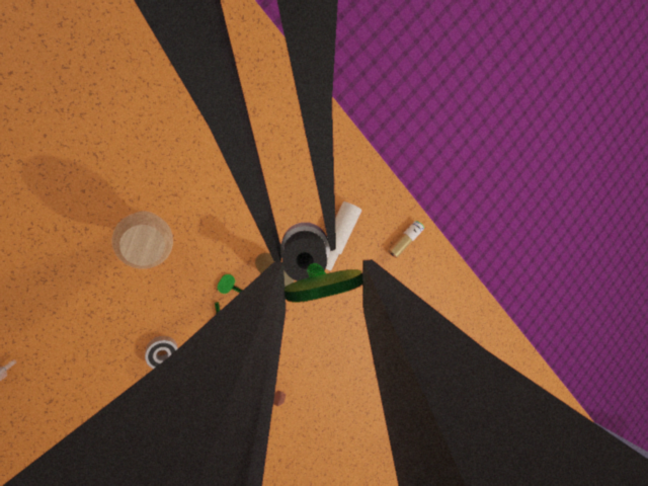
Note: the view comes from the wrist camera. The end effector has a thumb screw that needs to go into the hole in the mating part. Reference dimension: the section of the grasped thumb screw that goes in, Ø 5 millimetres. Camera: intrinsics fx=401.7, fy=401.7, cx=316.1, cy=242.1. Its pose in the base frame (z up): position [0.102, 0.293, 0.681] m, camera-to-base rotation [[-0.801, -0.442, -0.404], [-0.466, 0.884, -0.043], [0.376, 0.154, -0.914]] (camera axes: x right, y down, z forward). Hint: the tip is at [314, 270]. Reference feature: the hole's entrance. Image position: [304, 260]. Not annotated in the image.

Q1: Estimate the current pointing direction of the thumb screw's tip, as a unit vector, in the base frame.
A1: [-0.28, -0.07, -0.96]

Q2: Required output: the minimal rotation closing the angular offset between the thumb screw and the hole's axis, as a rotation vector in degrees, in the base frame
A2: [-9, 0, 3]

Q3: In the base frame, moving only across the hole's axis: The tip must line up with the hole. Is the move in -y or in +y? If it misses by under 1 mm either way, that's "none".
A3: +y

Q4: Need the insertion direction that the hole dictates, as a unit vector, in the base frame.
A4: [-0.27, -0.23, -0.93]

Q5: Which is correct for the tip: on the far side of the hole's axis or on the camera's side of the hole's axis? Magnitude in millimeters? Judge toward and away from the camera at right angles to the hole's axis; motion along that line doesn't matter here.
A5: 0.4 mm to the far side

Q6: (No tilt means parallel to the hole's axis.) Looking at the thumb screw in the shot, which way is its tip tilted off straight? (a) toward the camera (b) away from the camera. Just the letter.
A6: b

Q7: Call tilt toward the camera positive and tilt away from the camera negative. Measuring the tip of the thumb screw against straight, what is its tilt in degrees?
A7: -8.2°

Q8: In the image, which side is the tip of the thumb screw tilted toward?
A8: Left

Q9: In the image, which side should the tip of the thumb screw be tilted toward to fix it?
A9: Right

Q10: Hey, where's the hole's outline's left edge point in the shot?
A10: [295, 260]

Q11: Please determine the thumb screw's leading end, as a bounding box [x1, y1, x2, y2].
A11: [307, 263, 322, 277]

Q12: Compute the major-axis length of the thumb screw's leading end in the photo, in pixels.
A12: 15

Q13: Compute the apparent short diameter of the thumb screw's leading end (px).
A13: 15

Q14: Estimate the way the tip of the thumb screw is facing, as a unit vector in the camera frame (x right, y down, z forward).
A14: [-0.10, -0.09, 0.99]

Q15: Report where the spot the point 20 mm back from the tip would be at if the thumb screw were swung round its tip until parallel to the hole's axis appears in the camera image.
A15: [316, 292]

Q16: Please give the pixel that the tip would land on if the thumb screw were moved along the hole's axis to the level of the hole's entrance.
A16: [314, 261]

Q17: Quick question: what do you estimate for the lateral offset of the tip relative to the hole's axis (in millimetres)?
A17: 3.3
